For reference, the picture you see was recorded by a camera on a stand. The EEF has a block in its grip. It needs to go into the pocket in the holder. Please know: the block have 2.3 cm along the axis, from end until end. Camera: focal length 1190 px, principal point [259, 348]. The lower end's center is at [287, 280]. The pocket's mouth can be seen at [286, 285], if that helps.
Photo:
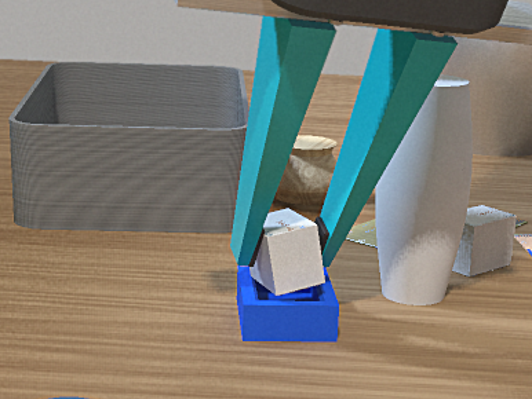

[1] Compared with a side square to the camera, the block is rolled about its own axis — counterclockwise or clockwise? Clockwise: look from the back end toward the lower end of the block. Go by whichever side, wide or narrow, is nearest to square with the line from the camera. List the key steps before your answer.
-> Across its lower end, its midline runs from [264, 286] to [309, 274]
Square to the camera, that would run from [263, 284] to [311, 276]
So it's rolled about 18° counterclockwise
So: Counterclockwise

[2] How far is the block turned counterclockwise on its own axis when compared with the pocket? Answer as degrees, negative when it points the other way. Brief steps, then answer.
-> Across its lower end, its midline runs from [264, 286] to [309, 274]
Matched to the pocket, that would run from [263, 284] to [311, 276]
So it's rolled about 16° counterclockwise
So: 16

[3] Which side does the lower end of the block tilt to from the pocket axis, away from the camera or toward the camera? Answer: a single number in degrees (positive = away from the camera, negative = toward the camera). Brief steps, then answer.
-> Lower end at [287, 280]
20 mm back along its center line: [279, 228]
If it were straight, that would be at [289, 227]
The difference has a component of 0.0 px away from the camera
At about 0.81 px/mm, that's 0.0 / 0.81 = 0.0 mm
Its back end leans asin(0.0 / 20) = 0° that way
So: 0

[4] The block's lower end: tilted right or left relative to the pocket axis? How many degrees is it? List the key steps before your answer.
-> Lower end at [287, 280]
20 mm back along its center line: [279, 228]
If it were straight, that would be at [289, 227]
The difference has a component of 10.4 px left
At about 2.79 px/mm, that's 10.4 / 2.79 = 3.7 mm
Its back end leans asin(3.7 / 20) = 11° that way, so its lower end points right
So: 11° right

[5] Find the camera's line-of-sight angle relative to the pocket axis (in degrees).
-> 70

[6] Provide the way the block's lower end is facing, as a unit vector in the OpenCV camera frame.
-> [0.15, 0.91, 0.37]

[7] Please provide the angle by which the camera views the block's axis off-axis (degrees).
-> 71

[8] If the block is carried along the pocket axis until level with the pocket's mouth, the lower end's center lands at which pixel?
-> [287, 287]

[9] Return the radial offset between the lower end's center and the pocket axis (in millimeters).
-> 2.3
